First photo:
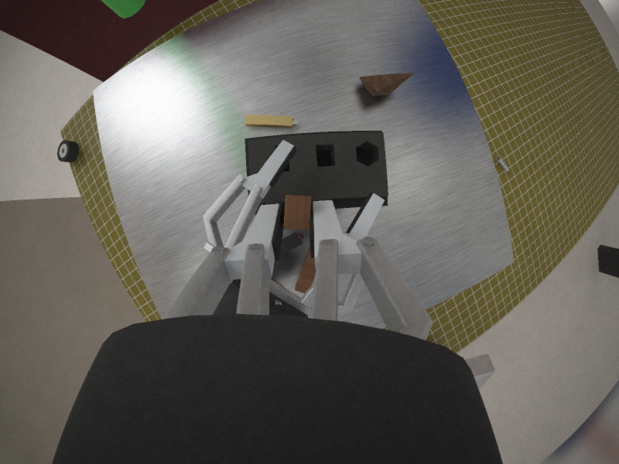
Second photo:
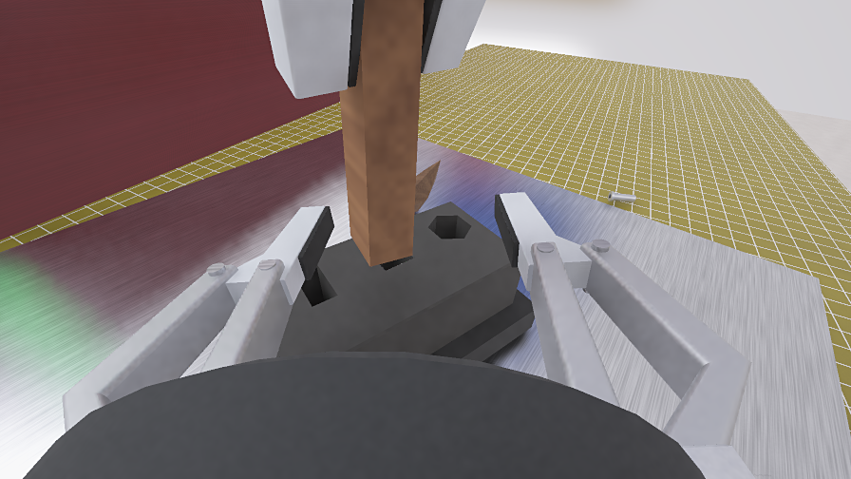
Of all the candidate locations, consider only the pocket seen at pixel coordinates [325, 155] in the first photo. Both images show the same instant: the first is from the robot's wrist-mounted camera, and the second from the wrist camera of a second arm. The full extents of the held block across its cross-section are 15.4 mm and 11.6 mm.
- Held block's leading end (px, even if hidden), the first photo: (294, 213)
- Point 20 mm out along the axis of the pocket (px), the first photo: (327, 151)
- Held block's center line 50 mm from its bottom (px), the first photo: (296, 212)
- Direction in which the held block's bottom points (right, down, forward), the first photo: [-0.08, -0.06, 0.99]
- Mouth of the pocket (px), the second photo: (389, 251)
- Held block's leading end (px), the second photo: (380, 245)
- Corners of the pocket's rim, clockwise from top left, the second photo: (365, 246), (392, 236), (413, 257), (385, 269)
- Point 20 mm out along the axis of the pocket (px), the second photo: (387, 218)
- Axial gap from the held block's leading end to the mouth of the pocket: 49.8 mm
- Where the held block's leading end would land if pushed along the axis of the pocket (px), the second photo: (386, 351)
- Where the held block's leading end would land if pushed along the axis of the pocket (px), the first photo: (296, 210)
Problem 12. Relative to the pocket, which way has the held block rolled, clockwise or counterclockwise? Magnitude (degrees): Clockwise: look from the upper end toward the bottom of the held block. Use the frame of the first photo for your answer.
Clockwise, 8°
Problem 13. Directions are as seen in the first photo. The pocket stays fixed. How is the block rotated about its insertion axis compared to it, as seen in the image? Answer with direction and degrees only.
clockwise 8 degrees
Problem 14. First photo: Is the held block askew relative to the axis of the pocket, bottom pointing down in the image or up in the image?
Down
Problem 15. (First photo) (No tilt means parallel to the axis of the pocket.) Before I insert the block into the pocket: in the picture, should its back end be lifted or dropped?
Dropped
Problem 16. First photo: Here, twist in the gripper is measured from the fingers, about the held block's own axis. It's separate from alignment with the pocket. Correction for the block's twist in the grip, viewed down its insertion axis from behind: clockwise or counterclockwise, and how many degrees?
Counterclockwise 7°
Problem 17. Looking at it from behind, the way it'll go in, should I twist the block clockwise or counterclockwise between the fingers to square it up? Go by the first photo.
counterclockwise
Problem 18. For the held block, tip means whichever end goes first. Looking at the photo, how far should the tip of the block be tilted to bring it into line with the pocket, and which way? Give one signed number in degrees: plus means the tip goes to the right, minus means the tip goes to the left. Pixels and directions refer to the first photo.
4°
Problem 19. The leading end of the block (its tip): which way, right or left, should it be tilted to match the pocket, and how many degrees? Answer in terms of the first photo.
Right, 4°
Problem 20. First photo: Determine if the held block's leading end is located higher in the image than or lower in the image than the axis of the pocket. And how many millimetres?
Lower, 48.2 mm
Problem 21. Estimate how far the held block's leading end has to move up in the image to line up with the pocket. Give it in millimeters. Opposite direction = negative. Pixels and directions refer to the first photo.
48.2
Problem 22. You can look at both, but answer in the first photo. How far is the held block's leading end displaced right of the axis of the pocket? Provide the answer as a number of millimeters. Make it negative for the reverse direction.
-25.4
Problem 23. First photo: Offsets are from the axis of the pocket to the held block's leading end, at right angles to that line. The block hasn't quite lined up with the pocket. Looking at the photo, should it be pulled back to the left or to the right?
It should be pulled back to the right.
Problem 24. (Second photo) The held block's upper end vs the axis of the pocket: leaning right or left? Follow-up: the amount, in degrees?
Right, 2°
